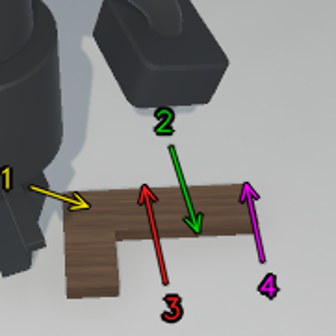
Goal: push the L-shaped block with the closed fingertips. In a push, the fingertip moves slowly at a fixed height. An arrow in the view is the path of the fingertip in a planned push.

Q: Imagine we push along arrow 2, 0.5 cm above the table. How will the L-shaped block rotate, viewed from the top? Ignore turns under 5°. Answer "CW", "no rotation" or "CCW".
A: CW
